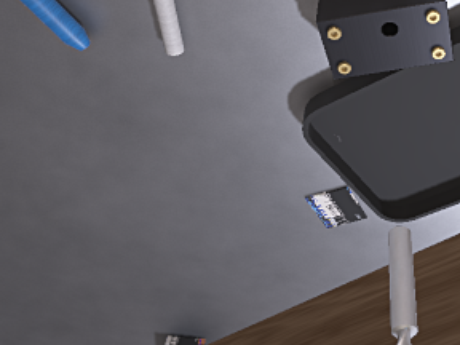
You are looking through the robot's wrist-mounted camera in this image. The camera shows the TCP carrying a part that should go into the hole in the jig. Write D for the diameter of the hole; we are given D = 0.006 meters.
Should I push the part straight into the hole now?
Yes. It's lined up and straight, so slide it straight in.
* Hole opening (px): (389, 29)
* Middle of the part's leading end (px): (399, 231)
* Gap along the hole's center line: 90 mm
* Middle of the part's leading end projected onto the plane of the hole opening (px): (389, 29)
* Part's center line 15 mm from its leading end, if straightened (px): (402, 285)
